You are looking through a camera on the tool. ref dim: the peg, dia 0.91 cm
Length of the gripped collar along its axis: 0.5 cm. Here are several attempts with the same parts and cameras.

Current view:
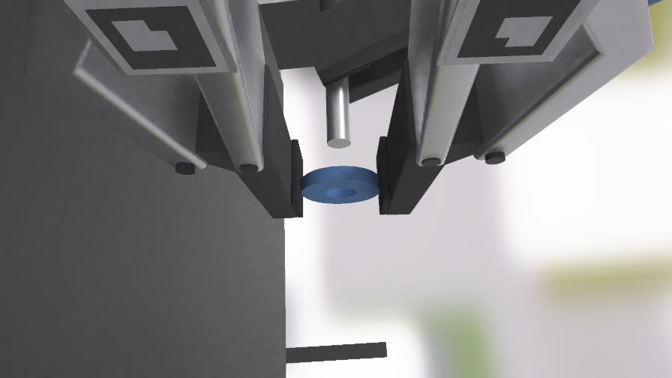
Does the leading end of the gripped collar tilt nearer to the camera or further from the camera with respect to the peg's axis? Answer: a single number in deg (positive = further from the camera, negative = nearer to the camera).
0
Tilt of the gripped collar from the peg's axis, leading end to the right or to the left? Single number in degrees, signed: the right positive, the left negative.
0
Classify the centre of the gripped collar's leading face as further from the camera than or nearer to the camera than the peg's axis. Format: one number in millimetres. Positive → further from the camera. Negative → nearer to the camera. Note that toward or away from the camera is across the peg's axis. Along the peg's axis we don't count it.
0.0
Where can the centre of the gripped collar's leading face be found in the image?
[340, 179]

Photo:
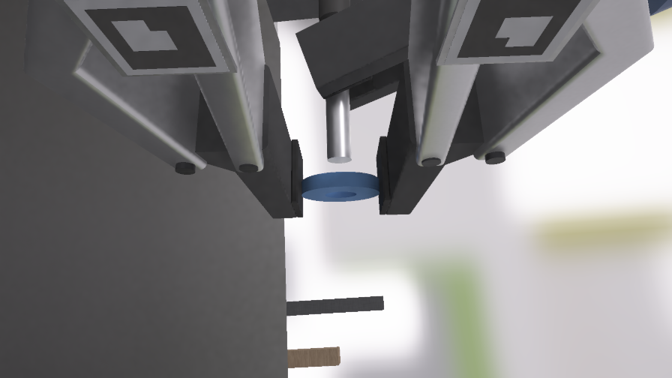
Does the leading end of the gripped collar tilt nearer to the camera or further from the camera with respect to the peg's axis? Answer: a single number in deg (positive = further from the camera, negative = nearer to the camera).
0
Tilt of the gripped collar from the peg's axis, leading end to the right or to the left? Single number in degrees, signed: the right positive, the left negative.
0
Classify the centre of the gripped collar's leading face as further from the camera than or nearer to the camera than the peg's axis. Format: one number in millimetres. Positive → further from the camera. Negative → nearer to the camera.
+0.6
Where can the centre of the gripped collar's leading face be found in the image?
[340, 181]

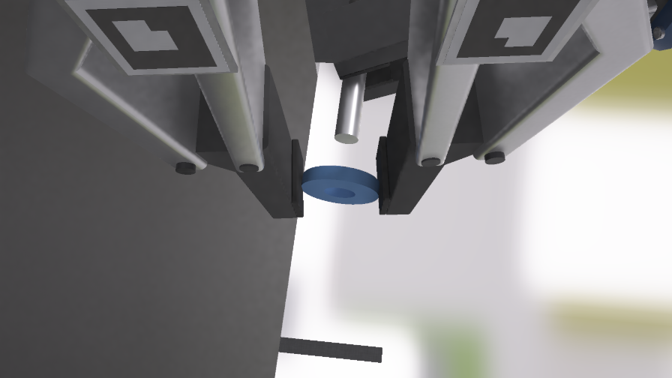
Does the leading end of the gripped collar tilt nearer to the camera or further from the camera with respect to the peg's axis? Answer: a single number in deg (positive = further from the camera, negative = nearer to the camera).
0
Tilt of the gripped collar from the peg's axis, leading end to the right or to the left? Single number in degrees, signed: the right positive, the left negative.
0
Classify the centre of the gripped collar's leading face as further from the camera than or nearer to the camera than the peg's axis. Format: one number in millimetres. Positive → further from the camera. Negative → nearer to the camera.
+2.4
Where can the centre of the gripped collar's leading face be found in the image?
[341, 179]

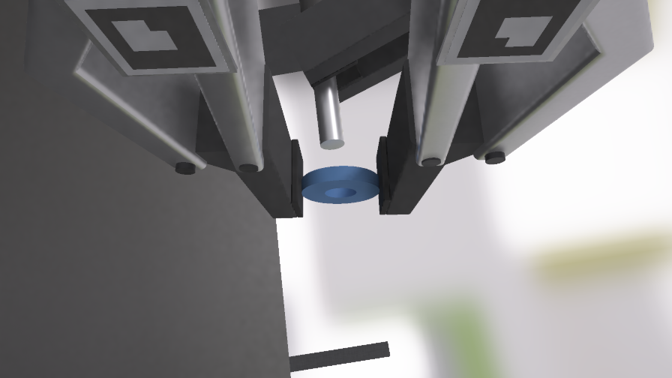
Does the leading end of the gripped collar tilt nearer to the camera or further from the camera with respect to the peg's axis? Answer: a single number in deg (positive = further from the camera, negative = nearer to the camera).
0
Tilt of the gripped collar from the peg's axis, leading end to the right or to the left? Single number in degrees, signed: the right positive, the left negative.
+5
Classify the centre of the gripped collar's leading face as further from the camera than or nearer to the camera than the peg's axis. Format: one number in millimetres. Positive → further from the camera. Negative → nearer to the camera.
+4.1
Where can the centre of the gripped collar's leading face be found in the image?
[340, 179]

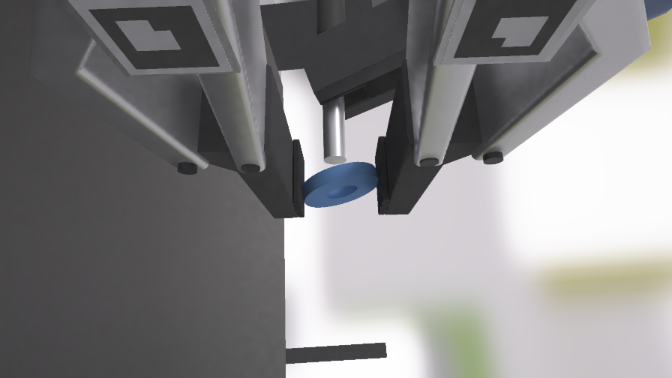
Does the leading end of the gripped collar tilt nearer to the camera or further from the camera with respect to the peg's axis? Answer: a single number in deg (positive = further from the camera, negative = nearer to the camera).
+1
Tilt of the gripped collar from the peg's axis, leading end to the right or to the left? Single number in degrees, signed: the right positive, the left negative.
-14
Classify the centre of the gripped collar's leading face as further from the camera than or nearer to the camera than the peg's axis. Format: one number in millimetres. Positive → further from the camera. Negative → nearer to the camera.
-8.7
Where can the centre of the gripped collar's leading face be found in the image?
[338, 179]

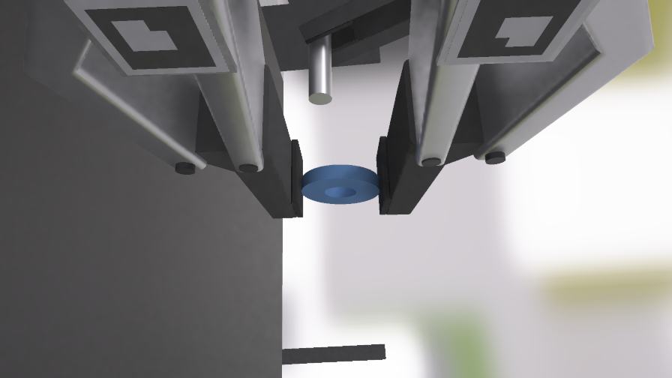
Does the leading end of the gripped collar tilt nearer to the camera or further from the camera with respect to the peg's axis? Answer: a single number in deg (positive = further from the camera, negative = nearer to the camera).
+1
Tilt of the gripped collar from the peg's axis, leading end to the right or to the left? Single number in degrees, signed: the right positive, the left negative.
+1
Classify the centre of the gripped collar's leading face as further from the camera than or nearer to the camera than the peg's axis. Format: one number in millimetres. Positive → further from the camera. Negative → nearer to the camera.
+3.4
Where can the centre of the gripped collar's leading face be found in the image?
[340, 179]

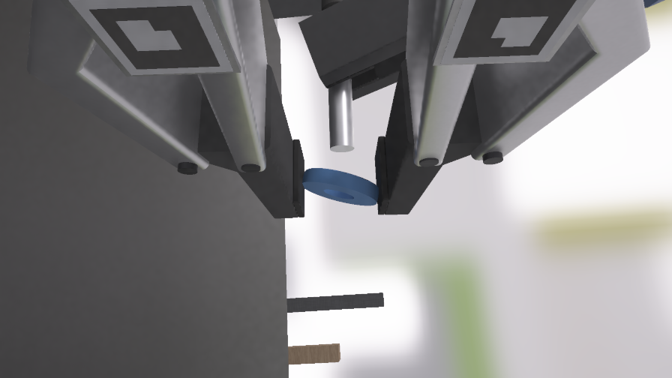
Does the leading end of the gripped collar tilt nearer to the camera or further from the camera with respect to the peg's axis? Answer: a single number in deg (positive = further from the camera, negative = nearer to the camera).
+1
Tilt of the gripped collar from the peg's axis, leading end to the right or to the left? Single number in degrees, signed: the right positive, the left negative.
+16
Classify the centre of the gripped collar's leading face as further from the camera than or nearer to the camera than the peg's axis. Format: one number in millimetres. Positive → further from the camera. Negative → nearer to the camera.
+0.3
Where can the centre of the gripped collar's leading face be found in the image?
[342, 181]

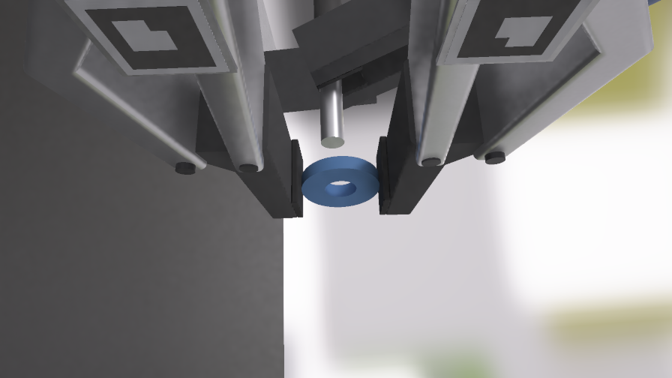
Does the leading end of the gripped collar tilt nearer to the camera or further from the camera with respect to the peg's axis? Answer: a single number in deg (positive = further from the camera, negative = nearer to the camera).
+6
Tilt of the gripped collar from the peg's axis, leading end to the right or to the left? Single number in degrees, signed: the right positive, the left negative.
0
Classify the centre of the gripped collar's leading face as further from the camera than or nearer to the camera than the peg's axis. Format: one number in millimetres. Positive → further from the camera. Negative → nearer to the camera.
0.0
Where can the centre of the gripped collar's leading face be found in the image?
[340, 177]
